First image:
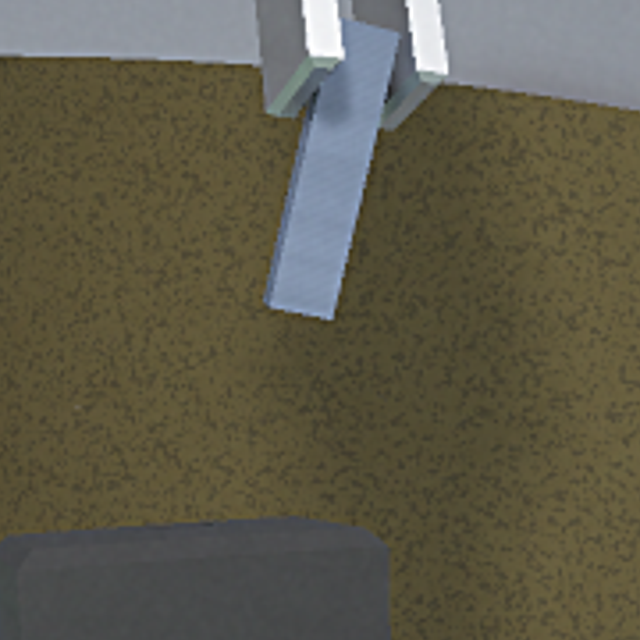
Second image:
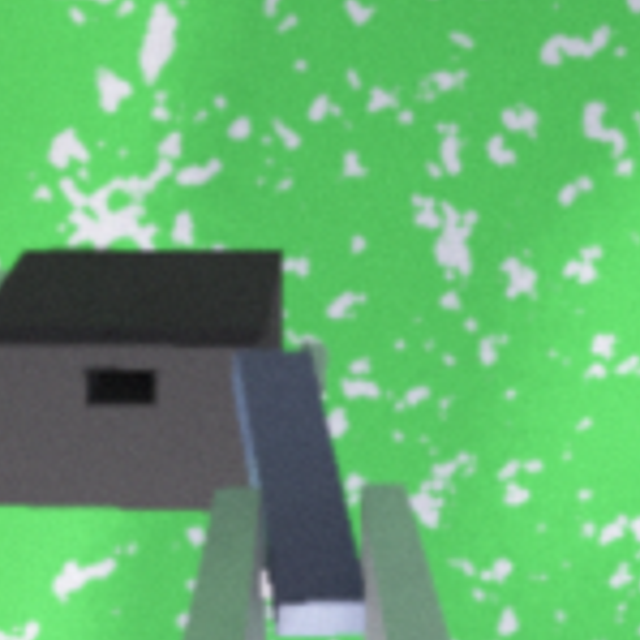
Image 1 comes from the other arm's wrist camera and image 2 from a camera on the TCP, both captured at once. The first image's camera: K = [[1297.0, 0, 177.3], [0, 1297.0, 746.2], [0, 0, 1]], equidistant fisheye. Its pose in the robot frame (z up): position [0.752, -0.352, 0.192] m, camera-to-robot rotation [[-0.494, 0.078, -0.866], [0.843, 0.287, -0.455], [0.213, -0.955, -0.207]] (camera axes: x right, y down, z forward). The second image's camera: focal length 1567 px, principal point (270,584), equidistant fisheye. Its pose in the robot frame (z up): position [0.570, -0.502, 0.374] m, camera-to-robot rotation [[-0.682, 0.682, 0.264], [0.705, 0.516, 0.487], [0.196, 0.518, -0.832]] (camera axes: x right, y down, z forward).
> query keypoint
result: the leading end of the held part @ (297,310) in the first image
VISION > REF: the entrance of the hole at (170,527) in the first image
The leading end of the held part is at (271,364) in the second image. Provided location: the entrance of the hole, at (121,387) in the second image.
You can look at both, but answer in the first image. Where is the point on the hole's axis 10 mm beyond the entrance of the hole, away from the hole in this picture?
(165,442)

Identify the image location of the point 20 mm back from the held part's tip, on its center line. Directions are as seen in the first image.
(331,163)

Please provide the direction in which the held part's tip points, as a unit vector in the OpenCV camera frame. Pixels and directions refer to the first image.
[-0.20, 0.87, 0.45]

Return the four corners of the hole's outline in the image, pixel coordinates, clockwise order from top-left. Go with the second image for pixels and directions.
(84,367), (156,368), (157,406), (86,405)

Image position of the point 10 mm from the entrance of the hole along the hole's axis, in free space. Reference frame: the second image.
(109,417)

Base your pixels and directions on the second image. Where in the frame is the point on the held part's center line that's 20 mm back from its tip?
(295,484)

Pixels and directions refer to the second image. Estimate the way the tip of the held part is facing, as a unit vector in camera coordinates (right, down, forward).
[-0.12, -0.72, 0.68]

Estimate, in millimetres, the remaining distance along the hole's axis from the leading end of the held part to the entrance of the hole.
26.6 mm

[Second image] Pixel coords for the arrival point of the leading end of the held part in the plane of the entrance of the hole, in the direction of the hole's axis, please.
(285,287)

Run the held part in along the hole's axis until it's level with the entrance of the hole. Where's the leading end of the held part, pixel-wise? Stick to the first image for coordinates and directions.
(305,511)

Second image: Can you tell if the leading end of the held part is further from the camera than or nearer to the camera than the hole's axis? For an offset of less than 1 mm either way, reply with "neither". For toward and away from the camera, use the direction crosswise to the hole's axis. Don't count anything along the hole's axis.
Nearer

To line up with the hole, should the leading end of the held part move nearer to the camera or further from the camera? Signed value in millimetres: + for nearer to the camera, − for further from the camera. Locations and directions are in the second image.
-19.9

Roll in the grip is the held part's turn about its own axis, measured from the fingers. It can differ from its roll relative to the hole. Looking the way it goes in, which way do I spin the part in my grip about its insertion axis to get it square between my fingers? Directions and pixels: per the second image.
Counterclockwise

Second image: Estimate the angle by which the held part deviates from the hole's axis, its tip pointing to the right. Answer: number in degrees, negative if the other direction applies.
-15

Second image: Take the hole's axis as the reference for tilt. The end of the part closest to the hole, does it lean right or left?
It leans left.

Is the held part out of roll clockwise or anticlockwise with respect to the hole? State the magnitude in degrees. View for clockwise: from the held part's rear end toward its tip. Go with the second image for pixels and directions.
5° clockwise

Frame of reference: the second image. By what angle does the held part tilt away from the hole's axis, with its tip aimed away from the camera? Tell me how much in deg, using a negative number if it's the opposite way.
-13

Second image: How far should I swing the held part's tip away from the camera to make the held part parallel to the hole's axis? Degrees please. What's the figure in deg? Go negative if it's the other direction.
13

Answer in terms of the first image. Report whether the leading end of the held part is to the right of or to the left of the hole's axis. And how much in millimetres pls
16.9 mm right

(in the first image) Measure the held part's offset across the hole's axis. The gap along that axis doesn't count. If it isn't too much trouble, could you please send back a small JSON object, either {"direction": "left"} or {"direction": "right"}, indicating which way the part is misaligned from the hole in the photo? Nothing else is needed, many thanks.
{"direction": "right"}
